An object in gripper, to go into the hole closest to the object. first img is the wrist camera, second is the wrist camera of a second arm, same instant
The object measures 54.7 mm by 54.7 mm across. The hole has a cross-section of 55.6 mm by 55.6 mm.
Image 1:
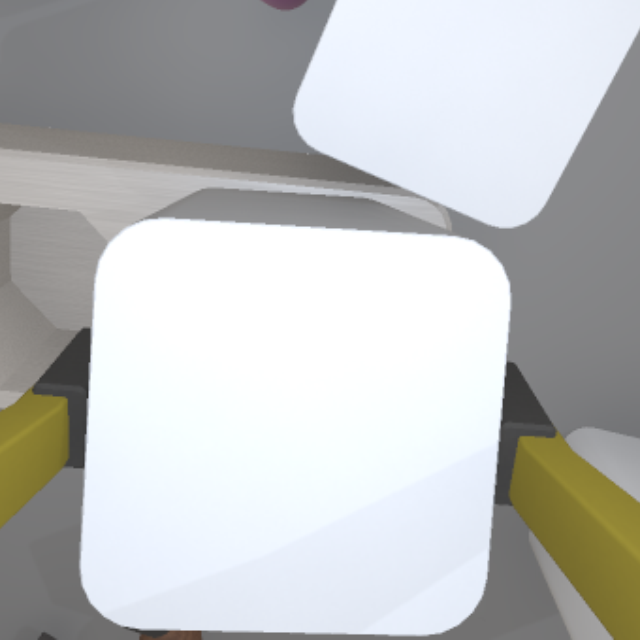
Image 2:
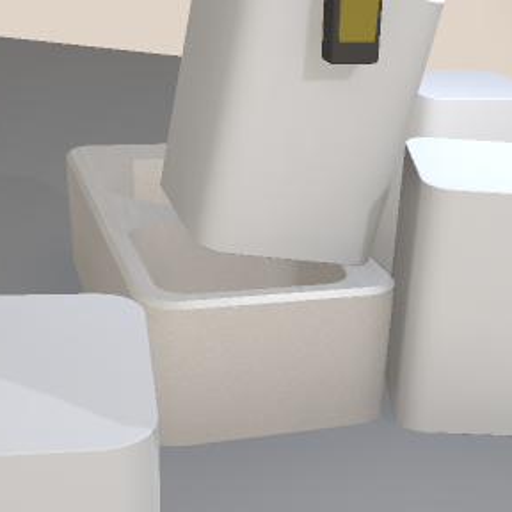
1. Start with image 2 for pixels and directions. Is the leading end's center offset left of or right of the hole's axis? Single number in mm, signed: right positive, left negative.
8.1
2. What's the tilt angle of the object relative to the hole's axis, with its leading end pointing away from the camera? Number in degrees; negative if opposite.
1
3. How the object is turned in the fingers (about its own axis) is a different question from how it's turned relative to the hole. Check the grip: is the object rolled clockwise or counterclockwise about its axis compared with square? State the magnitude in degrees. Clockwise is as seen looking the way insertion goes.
0°
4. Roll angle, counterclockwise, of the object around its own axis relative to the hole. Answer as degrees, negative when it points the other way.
1
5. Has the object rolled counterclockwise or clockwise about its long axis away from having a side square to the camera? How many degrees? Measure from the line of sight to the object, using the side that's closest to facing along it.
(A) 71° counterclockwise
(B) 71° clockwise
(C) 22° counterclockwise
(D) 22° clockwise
C
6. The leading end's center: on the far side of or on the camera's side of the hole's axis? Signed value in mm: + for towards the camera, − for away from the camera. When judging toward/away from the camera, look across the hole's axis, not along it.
-11.4
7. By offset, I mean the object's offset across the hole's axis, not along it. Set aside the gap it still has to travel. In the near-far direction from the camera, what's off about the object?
It's too far from the camera.
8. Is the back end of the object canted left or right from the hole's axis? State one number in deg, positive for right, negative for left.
10
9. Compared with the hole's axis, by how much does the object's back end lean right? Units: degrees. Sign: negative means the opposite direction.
10
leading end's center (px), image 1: [281, 299]
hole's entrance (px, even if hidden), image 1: [311, 332]
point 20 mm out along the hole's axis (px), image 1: [310, 370]
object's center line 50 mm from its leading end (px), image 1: [289, 370]
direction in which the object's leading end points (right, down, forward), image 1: [-0.05, -0.05, 1.00]
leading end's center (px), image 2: [262, 221]
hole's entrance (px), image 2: [234, 253]
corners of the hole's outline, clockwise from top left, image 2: [123, 226], [294, 218], [356, 282], [160, 296]
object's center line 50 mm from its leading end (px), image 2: [301, 52]
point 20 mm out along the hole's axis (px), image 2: [236, 186]
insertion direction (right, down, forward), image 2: [-0.07, 0.86, 0.50]
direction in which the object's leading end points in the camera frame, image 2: [-0.25, 0.83, 0.50]
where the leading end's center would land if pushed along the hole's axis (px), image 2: [262, 241]
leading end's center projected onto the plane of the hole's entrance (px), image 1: [283, 290]
